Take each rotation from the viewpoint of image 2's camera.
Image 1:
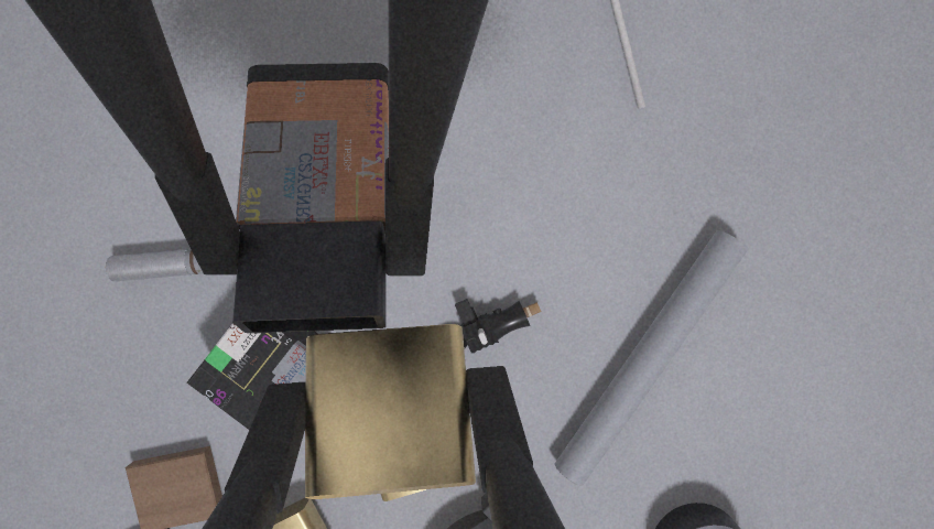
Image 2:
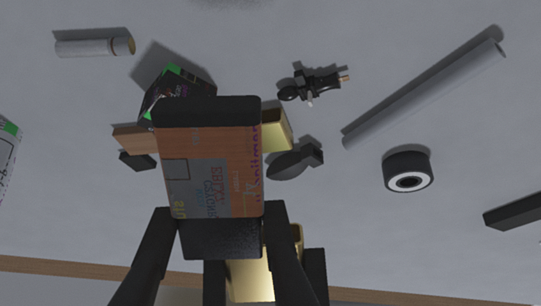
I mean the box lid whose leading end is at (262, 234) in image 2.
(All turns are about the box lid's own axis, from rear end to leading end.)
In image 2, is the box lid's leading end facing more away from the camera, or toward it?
Toward
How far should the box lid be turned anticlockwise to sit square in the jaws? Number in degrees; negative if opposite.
0.0
